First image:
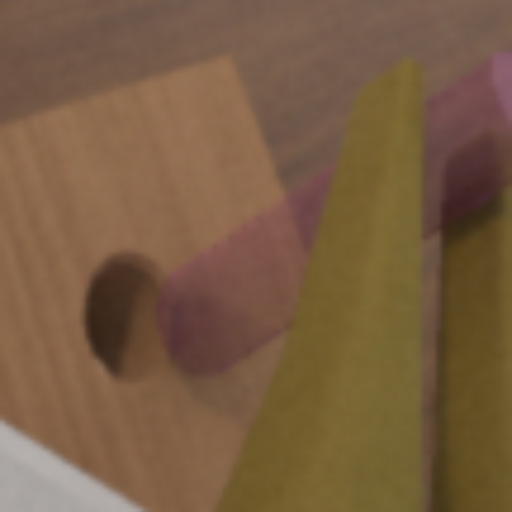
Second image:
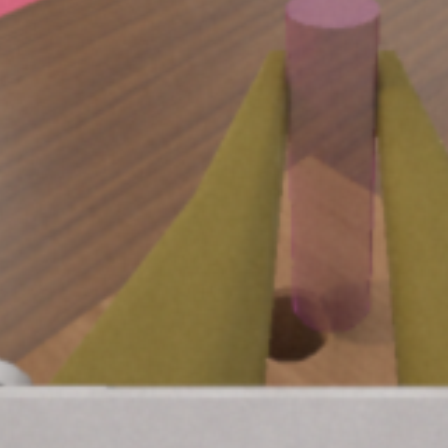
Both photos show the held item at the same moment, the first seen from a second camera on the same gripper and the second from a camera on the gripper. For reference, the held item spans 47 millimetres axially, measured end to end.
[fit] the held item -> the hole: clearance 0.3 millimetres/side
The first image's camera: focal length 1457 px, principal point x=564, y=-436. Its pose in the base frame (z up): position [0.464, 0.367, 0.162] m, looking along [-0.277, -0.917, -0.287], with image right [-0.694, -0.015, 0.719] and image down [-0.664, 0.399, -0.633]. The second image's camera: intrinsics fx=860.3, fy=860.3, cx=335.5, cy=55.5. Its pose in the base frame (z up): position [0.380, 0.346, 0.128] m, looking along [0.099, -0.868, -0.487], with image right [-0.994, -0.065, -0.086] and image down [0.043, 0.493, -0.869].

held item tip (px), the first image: x=191, y=326
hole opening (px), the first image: x=134, y=318
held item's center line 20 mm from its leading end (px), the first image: x=329, y=234
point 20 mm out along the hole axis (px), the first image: x=270, y=247
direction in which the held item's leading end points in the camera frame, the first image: [-0.78, 0.59, 0.22]
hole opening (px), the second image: x=289, y=324
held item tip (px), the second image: x=331, y=306
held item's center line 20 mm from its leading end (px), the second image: x=332, y=192
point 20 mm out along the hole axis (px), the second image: x=286, y=224
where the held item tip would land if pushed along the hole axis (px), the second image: x=331, y=314
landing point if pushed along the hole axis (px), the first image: x=179, y=332

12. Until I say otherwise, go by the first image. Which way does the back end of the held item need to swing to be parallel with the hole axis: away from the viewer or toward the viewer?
toward

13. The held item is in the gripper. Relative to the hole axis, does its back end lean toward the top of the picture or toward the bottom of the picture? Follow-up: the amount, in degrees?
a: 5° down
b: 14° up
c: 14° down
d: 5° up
d

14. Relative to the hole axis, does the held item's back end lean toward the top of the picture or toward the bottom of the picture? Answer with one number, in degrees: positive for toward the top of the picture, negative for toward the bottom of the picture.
+5

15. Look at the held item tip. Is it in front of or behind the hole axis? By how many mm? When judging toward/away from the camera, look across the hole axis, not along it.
5 mm behind

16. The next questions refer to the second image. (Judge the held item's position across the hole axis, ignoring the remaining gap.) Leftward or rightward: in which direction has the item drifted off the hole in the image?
Rightward

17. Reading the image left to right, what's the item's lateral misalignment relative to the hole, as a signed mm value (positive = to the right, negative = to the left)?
+6 mm
